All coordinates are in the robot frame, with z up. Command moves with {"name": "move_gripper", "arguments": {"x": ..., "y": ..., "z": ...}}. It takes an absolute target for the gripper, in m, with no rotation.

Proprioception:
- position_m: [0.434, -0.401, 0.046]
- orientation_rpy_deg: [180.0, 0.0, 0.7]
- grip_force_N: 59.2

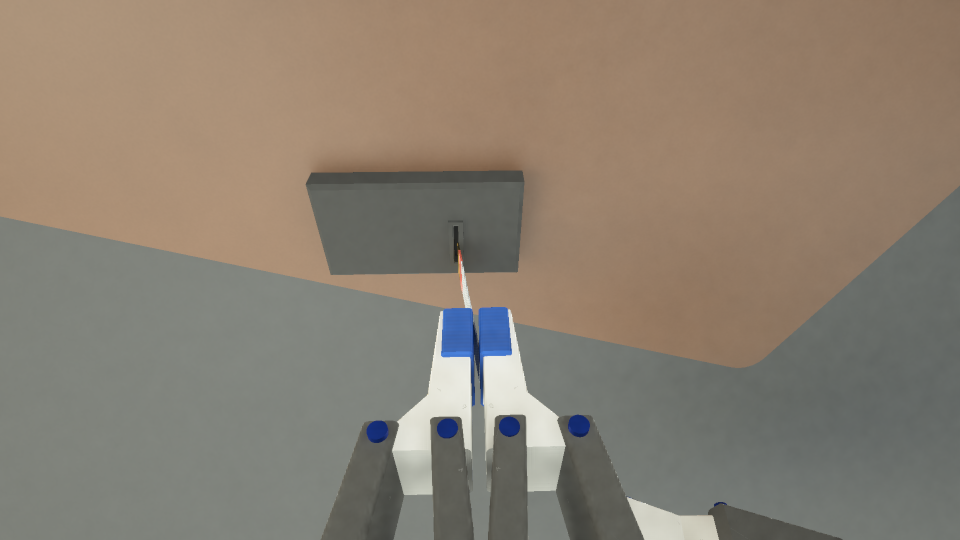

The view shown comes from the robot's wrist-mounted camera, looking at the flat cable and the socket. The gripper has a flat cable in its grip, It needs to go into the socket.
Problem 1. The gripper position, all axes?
[0.434, -0.401, 0.046]
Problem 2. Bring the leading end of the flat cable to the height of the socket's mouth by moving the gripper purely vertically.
{"name": "move_gripper", "arguments": {"x": 0.434, "y": -0.401, "z": 0.046}}
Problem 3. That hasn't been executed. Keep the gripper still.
{"name": "move_gripper", "arguments": {"x": 0.434, "y": -0.401, "z": 0.046}}
